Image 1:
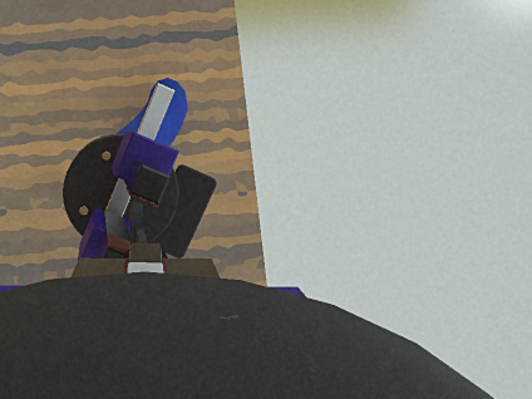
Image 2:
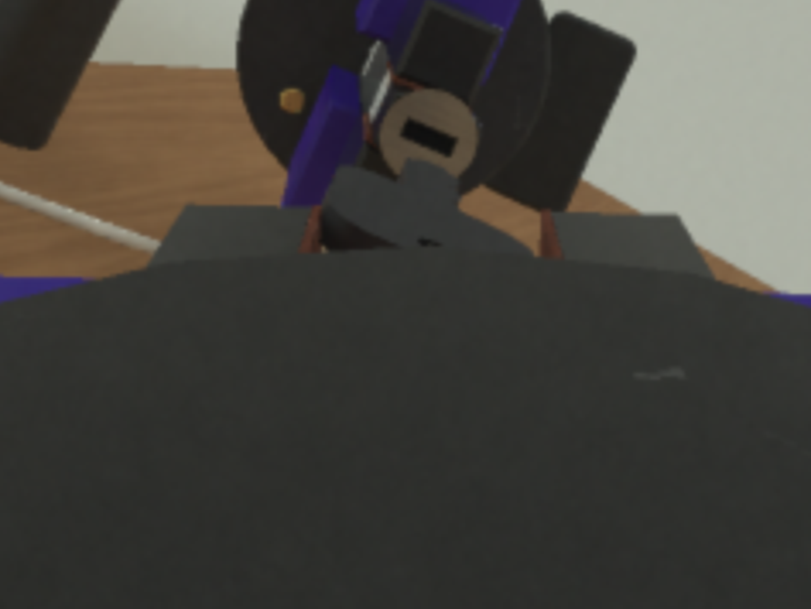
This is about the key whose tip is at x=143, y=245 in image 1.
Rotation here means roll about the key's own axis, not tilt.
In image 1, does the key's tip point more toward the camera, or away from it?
Toward
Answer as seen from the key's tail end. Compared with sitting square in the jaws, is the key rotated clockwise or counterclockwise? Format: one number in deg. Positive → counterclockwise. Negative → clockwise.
-23
